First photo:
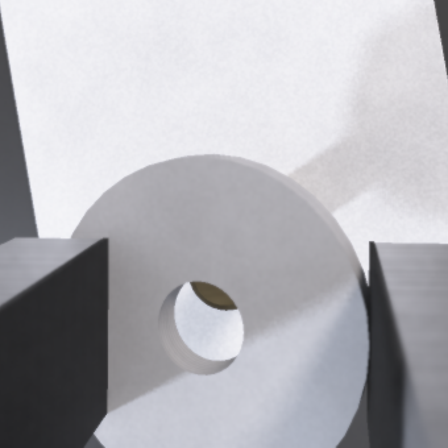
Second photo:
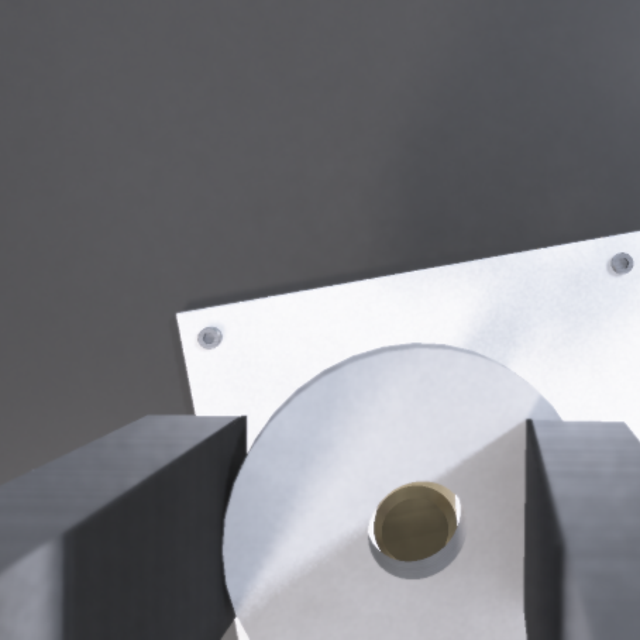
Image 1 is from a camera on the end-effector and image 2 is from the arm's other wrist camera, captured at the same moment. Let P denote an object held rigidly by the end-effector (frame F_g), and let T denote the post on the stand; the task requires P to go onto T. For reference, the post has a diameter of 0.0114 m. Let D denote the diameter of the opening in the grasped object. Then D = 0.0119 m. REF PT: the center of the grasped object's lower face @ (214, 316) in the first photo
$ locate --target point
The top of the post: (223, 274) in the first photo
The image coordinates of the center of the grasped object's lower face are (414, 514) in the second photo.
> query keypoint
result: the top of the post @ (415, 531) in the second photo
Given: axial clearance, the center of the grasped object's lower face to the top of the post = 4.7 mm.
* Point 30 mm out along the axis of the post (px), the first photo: (138, 375)
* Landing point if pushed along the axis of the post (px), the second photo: (415, 500)
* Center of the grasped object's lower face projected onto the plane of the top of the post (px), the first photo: (223, 303)
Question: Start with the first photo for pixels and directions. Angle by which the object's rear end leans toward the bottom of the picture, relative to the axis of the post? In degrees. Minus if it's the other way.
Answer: -1
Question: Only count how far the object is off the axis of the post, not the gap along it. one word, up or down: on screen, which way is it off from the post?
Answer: down
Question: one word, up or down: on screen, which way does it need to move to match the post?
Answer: up
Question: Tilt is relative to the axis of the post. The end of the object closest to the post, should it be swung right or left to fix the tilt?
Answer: It should be swung left.
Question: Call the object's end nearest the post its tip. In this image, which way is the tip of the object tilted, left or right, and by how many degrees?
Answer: Right, 9 degrees
